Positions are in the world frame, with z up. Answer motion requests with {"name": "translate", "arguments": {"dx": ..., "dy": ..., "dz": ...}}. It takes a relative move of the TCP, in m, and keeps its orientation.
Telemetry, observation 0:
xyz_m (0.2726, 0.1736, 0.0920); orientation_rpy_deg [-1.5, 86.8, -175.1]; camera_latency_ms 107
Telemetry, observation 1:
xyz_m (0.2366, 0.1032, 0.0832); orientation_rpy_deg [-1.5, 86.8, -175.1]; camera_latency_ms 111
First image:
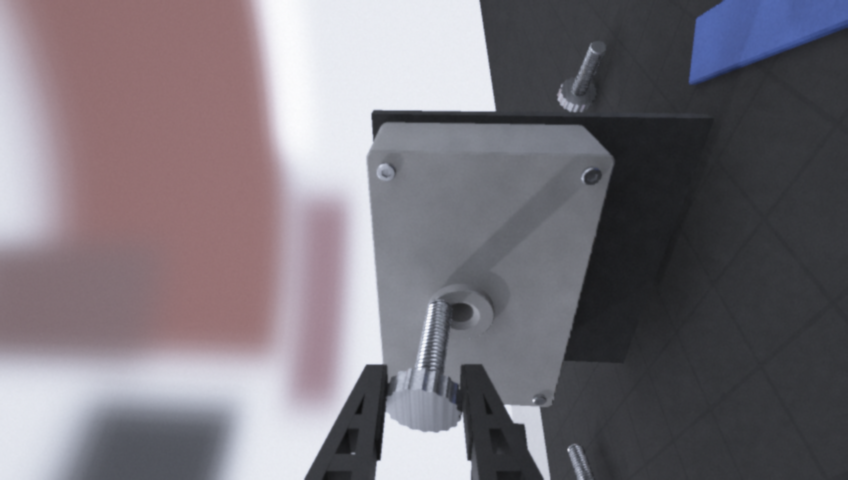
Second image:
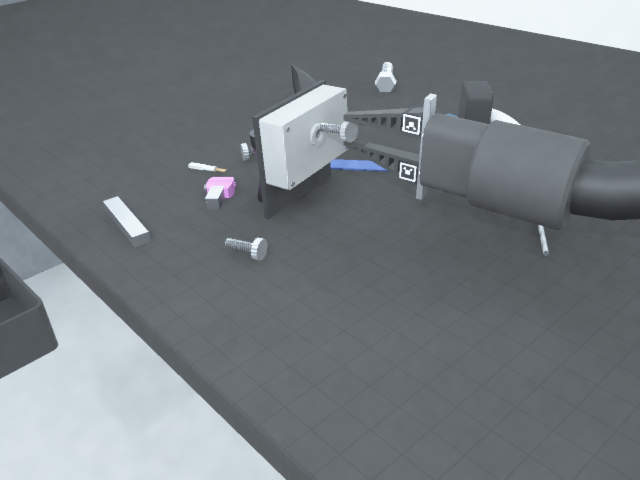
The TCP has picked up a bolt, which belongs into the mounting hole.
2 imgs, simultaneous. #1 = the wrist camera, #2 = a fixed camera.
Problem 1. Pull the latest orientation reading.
[-1.5, 86.8, -175.1]
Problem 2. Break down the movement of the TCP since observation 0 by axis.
(-0.0360, -0.0704, -0.0088)
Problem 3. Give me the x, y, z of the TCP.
(0.2366, 0.1032, 0.0832)
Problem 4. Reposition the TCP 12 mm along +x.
{"name": "translate", "arguments": {"dx": 0.0120, "dy": 0.0000, "dz": 0.0000}}
